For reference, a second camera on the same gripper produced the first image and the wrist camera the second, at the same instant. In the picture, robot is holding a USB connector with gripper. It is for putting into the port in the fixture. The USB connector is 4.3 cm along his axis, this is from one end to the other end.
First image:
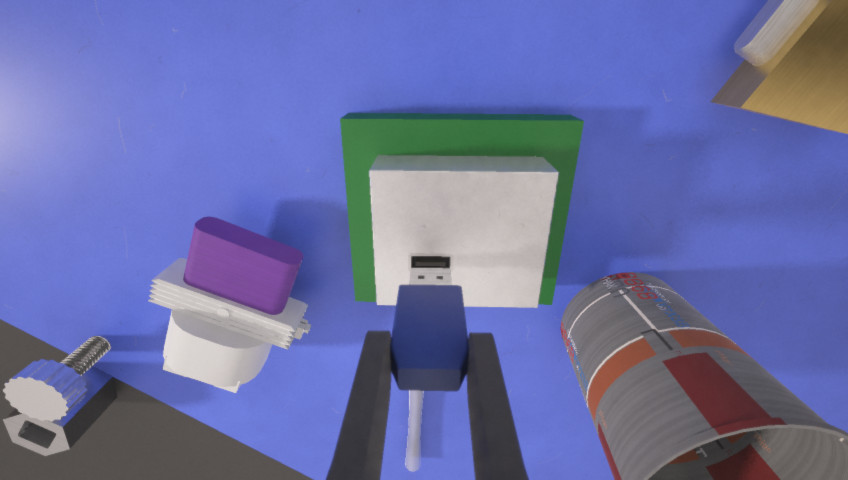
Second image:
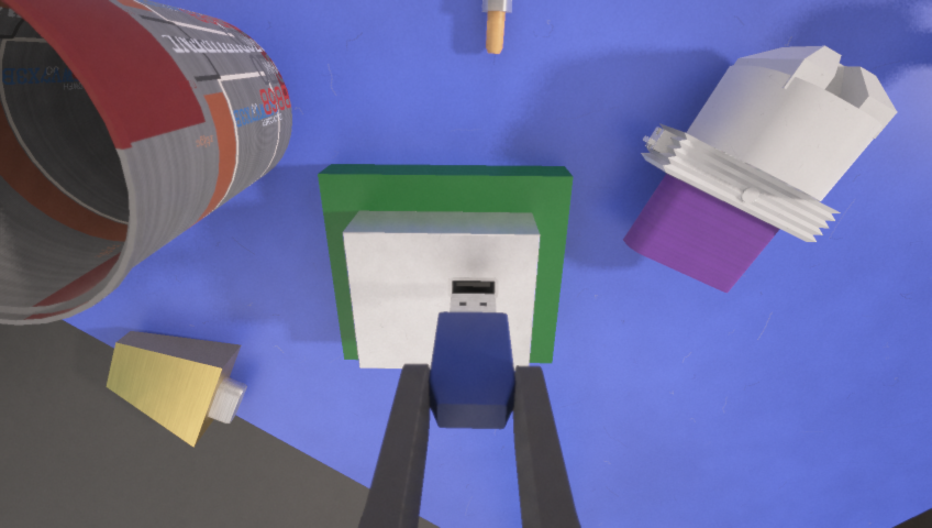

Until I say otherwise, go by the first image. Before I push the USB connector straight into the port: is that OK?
Yes. It's lined up and straight, so push it straight in.
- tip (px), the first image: (430, 274)
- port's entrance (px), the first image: (430, 262)
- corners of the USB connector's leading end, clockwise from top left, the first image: (410, 267), (450, 267), (450, 280), (410, 280)
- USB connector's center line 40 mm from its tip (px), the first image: (429, 370)
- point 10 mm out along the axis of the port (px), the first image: (430, 279)
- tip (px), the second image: (473, 300)
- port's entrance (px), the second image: (473, 288)
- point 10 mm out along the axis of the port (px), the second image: (473, 306)
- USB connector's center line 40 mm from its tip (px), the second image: (471, 406)
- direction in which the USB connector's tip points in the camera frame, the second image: [0.02, -0.43, 0.90]
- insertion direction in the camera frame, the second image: [0.02, -0.43, 0.90]
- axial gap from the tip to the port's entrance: 7.0 mm
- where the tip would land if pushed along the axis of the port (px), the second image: (473, 288)
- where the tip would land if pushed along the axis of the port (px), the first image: (430, 262)
